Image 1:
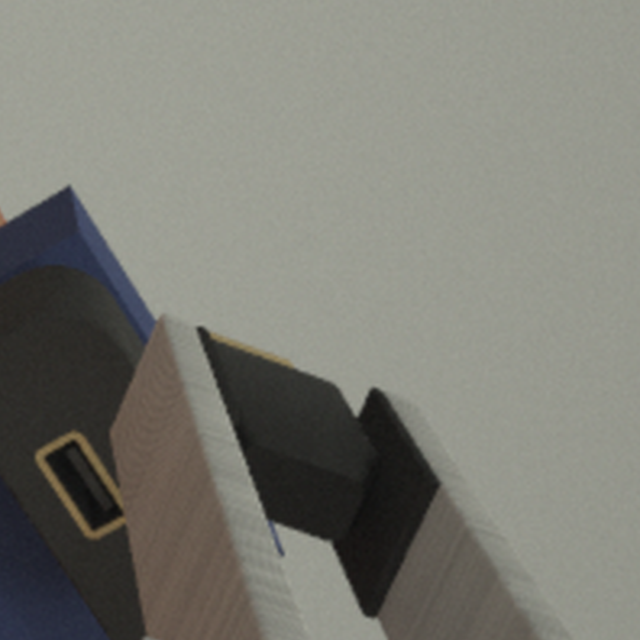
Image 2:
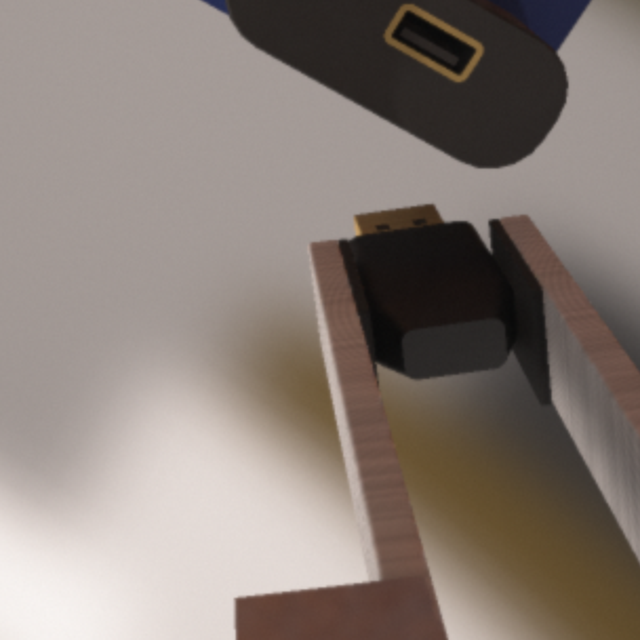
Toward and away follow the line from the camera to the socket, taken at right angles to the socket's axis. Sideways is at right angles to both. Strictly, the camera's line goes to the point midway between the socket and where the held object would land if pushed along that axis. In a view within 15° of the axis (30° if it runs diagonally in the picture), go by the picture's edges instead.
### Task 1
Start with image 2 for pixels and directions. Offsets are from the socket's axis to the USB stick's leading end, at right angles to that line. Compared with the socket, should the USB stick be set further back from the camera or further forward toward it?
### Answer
Further forward
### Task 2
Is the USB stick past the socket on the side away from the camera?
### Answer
Yes
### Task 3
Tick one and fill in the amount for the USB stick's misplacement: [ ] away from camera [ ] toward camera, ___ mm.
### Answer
Away from camera, 19 mm
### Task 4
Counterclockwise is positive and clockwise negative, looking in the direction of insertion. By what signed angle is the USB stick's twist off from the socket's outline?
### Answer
+38.0°
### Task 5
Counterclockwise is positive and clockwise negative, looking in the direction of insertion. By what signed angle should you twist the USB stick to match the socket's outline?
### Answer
-38.0°
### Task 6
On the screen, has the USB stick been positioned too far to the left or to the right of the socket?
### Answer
It has been positioned too far to the left.
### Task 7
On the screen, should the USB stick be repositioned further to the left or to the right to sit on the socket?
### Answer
It should be repositioned further to the right.
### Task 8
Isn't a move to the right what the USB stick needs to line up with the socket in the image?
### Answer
Yes
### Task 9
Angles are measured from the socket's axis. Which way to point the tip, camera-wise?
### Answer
Away from the camera.
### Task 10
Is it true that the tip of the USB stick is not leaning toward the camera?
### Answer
No
